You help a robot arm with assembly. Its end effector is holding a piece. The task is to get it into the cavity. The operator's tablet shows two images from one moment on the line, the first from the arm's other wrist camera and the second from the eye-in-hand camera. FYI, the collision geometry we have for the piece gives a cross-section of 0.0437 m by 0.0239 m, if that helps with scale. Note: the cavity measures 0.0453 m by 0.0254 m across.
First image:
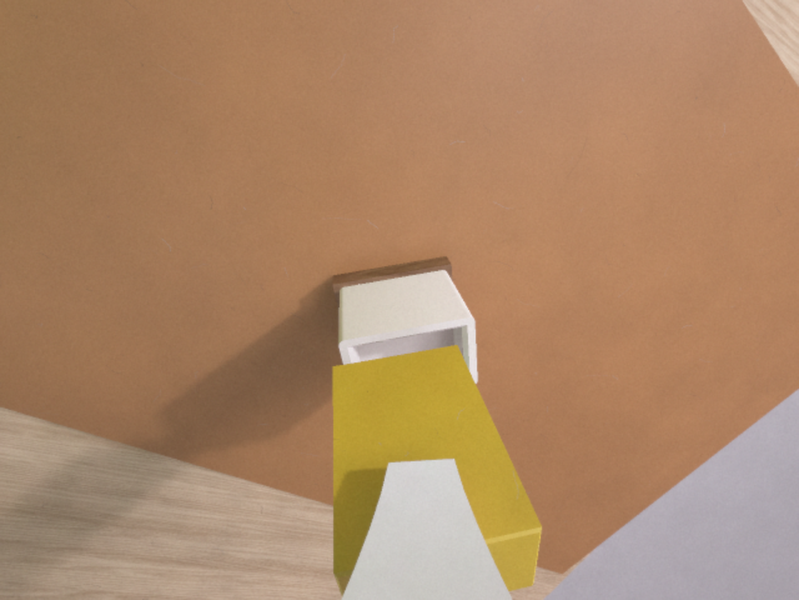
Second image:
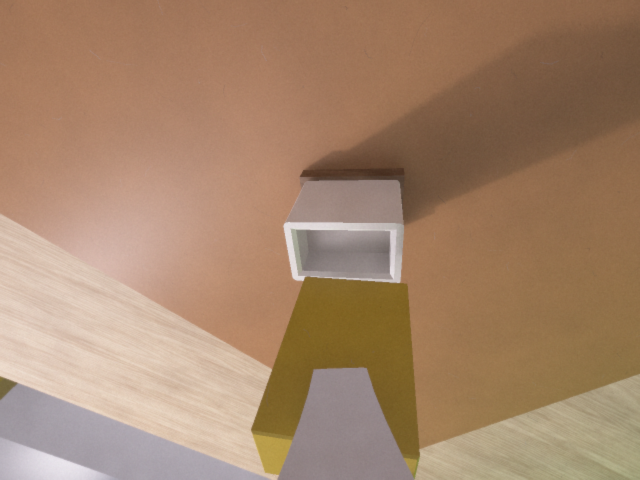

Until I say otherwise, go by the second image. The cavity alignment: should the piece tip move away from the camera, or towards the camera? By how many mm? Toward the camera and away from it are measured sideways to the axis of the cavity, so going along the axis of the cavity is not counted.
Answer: towards, 8.8 mm
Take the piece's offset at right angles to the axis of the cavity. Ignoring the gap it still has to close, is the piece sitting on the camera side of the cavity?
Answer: No
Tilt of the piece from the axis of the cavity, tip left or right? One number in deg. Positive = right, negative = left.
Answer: 1
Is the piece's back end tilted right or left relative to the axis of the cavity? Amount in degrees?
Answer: left, 1 degree
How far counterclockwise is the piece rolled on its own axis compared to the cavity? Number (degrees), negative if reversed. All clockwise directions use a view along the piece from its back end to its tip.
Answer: -2
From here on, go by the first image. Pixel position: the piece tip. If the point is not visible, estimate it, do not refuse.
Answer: (399, 380)
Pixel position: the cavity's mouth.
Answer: (412, 364)
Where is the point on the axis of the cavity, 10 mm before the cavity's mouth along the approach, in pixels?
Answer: (416, 379)
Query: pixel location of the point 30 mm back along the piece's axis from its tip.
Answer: (413, 446)
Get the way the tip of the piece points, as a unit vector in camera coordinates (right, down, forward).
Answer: [-0.16, -0.49, 0.85]
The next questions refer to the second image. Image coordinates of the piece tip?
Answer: (355, 299)
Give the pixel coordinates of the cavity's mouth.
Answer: (343, 254)
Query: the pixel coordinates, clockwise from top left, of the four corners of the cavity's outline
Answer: (295, 231), (391, 233), (389, 276), (301, 273)
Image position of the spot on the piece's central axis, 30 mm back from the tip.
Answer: (347, 355)
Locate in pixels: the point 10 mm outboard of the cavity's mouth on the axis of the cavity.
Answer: (341, 267)
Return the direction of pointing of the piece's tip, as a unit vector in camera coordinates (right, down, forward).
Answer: [0.16, -0.54, 0.83]
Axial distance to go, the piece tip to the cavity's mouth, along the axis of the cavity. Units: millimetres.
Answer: 20.5 mm
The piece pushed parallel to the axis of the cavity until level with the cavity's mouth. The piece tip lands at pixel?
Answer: (358, 270)
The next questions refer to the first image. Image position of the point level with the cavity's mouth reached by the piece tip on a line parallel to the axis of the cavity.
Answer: (392, 348)
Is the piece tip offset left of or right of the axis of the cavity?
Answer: left
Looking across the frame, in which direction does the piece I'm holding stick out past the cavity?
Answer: To the left.
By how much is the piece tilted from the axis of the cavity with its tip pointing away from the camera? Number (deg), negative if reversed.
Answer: -2
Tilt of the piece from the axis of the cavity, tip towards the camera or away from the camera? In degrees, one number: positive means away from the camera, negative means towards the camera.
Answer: -2
